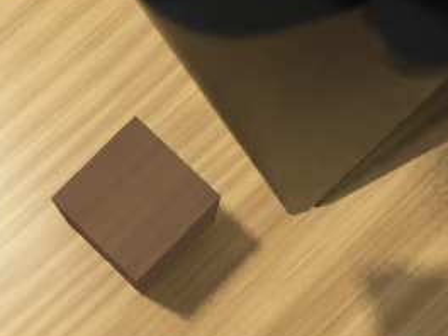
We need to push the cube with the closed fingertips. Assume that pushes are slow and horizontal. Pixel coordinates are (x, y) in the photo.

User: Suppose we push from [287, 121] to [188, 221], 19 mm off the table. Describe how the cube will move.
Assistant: It slides, and turns clockwise by about 35° (seen from above).
